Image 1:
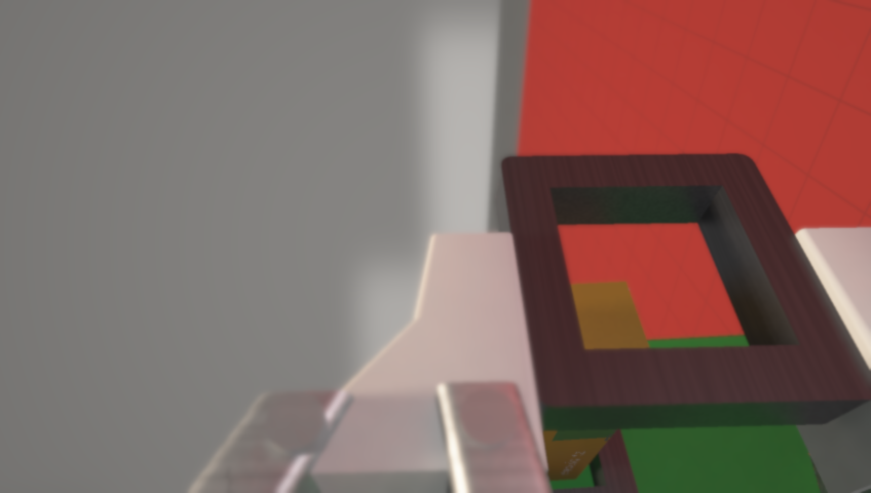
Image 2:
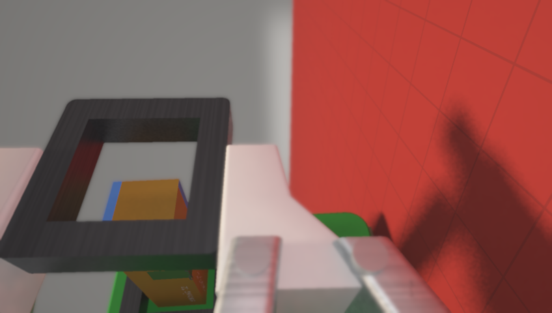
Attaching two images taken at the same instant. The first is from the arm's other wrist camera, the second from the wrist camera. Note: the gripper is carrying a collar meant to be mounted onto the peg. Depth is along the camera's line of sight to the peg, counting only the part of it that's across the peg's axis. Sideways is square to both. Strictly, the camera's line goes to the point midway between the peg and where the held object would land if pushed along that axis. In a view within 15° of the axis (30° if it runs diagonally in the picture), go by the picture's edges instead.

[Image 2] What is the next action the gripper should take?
Twist the collar 2.1 deg counterclockwise, as seen from its rear end. Shift the collar 2.9 mm left and 2.5 mm away from the camera. Then slide it straight on.
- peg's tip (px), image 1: (588, 329)
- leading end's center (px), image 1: (639, 293)
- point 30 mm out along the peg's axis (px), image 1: (671, 161)
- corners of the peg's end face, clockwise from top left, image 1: (525, 286), (626, 281), (660, 377), (545, 383)
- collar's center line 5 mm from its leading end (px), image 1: (654, 269)
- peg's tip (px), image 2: (140, 208)
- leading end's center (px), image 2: (145, 186)
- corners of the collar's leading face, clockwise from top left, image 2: (85, 123), (233, 121), (224, 269), (22, 274)
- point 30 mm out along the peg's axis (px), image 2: (75, 102)
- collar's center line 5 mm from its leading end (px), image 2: (136, 171)
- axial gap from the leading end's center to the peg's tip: 9.2 mm
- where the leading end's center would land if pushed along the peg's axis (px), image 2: (157, 210)
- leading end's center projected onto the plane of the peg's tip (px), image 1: (617, 331)

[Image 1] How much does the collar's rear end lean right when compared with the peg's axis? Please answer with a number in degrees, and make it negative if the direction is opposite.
1.0
